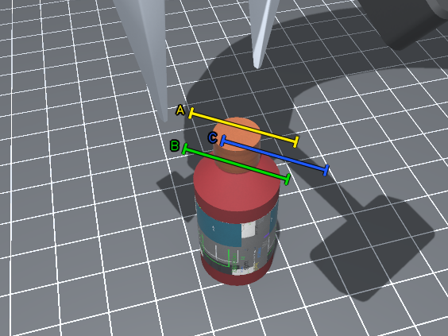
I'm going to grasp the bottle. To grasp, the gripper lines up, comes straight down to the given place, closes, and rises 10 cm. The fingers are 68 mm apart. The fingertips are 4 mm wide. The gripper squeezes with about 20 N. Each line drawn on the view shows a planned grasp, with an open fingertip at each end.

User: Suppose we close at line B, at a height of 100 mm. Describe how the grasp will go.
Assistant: It's held firmly, and lifts cleanly.
